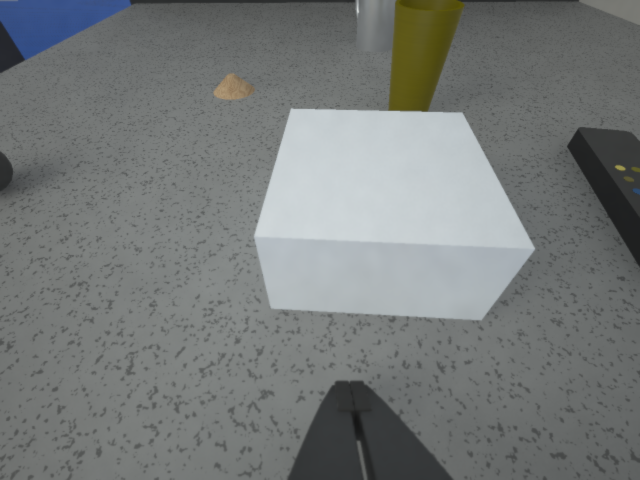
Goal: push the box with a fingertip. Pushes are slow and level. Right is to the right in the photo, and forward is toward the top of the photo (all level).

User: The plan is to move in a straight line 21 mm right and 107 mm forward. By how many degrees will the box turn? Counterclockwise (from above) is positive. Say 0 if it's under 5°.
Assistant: 0

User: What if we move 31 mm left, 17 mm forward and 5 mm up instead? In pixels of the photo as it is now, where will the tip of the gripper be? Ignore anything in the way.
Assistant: (286, 353)

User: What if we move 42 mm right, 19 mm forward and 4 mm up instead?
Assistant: (430, 351)

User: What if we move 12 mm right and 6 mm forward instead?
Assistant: (373, 380)
